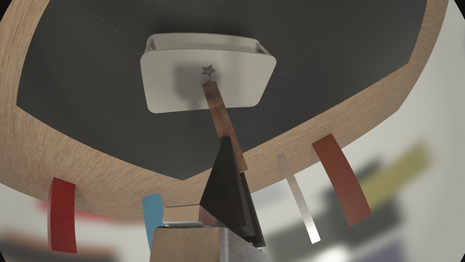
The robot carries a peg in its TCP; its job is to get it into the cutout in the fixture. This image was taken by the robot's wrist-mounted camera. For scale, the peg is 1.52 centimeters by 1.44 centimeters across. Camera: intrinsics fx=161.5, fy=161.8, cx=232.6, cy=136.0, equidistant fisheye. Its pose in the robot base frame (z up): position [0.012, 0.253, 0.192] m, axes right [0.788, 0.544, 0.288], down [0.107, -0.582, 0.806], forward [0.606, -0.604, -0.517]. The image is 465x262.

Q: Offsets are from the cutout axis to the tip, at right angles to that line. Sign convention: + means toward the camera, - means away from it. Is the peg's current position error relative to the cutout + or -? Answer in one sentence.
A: The error is -.
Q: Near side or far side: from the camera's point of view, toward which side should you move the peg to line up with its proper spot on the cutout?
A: Near side
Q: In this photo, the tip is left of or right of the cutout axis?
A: Left
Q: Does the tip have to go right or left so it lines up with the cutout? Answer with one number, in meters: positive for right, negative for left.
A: +0.0035
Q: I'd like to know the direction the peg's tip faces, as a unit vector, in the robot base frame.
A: [-0.17, 0.17, -0.97]
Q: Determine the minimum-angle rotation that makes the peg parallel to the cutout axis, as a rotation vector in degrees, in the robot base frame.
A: [-10, -10, 0]
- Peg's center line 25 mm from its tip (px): [215, 102]
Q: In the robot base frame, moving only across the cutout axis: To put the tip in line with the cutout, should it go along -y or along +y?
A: +y
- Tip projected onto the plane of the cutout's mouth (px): [208, 81]
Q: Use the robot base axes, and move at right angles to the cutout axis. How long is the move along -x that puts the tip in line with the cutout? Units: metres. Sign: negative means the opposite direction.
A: +0.0064
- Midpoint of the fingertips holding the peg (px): [232, 149]
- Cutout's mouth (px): [208, 71]
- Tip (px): [208, 84]
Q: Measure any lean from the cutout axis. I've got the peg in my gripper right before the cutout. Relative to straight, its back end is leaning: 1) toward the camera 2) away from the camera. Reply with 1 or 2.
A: 2
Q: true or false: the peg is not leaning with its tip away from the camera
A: true
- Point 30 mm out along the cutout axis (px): [214, 88]
